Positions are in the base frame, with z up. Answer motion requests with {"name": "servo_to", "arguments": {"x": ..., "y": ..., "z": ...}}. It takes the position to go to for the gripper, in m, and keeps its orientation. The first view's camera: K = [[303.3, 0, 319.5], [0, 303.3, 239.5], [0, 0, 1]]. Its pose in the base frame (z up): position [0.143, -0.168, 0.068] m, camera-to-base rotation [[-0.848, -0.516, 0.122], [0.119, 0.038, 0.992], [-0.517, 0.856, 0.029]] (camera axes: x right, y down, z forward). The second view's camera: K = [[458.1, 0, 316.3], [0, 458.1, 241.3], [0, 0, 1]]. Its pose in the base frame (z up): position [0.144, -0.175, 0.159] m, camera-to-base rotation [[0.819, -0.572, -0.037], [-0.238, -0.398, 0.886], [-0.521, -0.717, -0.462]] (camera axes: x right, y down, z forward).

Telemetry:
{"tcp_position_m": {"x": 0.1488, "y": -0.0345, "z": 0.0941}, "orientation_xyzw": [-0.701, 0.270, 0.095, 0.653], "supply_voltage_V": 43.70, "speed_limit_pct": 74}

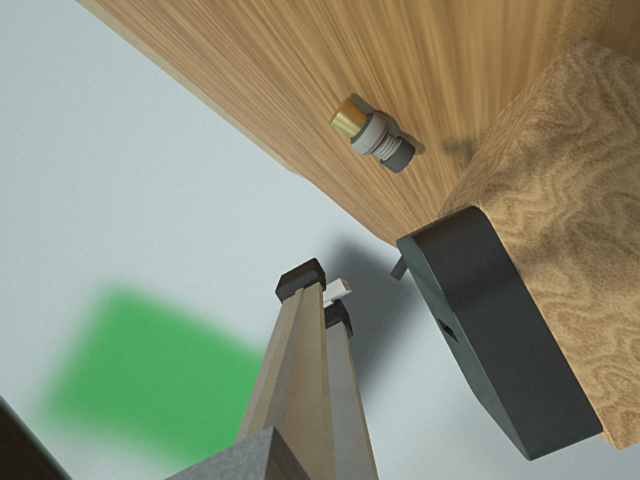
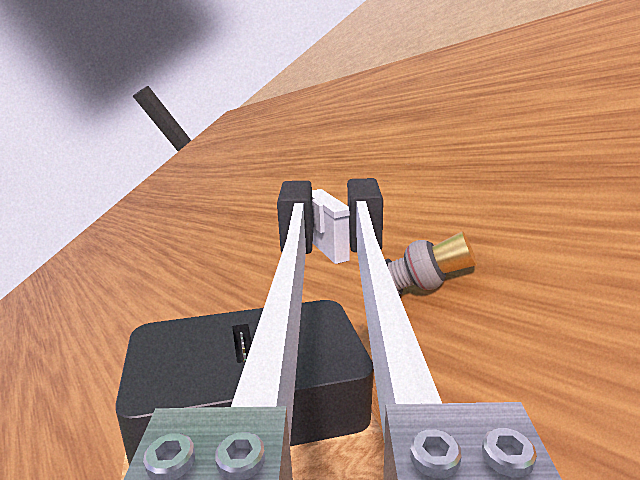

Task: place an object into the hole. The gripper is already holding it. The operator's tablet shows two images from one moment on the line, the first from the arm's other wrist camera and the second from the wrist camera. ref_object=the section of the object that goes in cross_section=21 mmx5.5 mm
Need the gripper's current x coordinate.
0.1488
